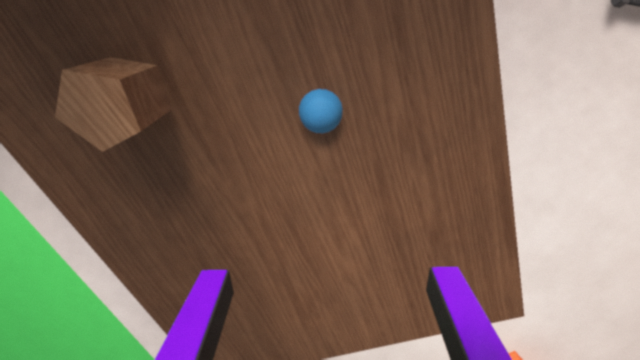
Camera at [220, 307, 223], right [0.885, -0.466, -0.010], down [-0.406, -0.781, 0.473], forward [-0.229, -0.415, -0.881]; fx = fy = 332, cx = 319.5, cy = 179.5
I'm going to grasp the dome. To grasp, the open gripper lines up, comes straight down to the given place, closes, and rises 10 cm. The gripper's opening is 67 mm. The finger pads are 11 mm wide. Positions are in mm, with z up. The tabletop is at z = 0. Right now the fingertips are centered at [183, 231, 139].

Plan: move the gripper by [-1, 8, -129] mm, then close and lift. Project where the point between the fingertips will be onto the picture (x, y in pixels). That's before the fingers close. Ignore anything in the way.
[319, 131]

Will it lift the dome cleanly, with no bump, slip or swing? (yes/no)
no

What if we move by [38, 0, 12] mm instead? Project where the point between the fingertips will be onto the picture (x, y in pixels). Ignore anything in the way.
[448, 266]
